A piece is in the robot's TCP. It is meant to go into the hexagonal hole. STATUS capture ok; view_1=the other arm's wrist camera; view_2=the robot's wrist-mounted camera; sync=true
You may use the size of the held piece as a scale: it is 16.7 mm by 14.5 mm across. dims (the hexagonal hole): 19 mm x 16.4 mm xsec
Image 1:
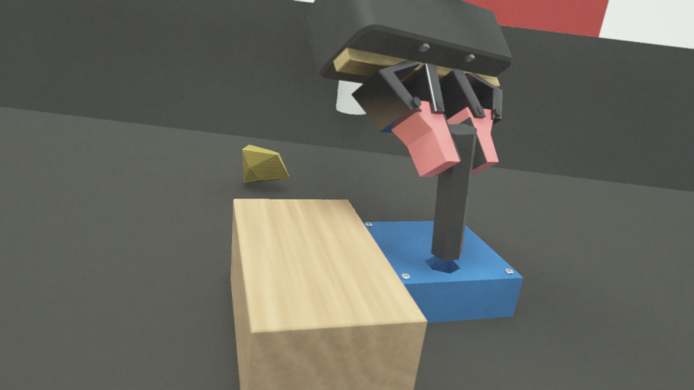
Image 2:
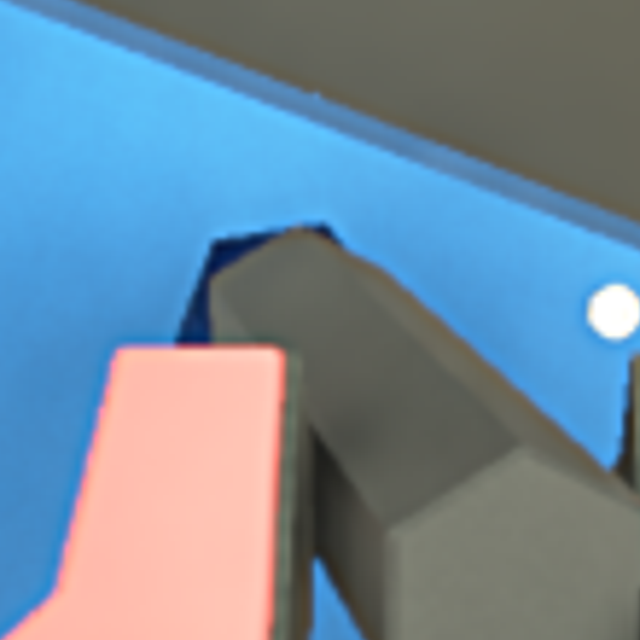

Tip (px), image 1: [446, 253]
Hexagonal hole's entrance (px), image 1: [442, 264]
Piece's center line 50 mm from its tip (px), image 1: [456, 163]
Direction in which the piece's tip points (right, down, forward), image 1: [-0.01, 0.90, 0.44]
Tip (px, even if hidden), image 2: [299, 324]
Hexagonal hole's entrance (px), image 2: [284, 325]
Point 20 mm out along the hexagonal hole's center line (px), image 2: [294, 382]
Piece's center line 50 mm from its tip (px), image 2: [445, 503]
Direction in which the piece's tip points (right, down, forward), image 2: [-0.24, -0.27, 0.93]
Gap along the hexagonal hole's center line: 7.9 mm
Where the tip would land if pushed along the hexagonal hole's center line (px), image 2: [295, 304]
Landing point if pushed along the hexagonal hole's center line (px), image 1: [443, 266]

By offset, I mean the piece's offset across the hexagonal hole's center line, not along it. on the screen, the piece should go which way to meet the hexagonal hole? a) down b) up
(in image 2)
a

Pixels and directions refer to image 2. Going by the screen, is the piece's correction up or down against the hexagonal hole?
The correction is down on the screen.

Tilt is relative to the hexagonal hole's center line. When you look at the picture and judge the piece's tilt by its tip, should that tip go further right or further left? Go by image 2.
The tip should go further right.

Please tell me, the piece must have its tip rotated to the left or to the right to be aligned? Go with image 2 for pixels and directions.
To the right.

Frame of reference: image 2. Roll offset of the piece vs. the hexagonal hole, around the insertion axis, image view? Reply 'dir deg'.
ccw 22

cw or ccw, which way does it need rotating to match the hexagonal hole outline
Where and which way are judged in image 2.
cw
